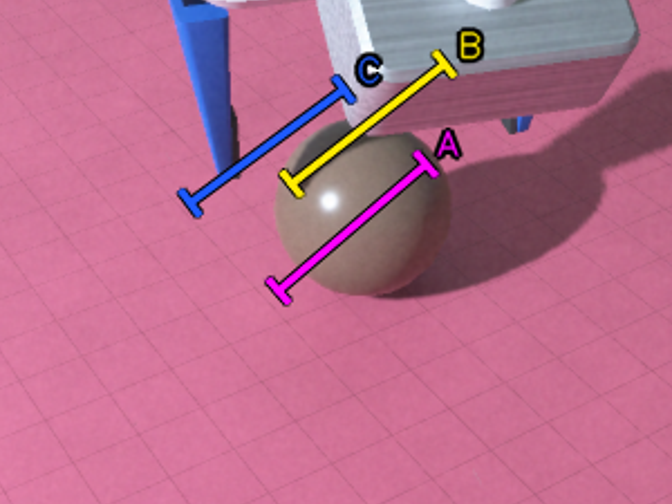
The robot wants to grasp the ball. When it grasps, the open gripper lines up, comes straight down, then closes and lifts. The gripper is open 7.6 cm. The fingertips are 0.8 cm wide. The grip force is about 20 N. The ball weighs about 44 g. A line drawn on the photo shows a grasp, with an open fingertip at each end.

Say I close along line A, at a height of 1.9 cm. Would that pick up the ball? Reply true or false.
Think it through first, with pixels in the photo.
Open fingertips: (278, 290) and (426, 164)
Way in: clear.
The fingers overlap it by 3.3 cm from their tips.
Width at the pads: 5.1 cm
Once gripped, the pads press on it head-on.
Weight: about 44 g
Center of mass: (363, 206), 0.2 cm horizontally from the middle of where it's gripped
The pads can hold that.
Answer: true
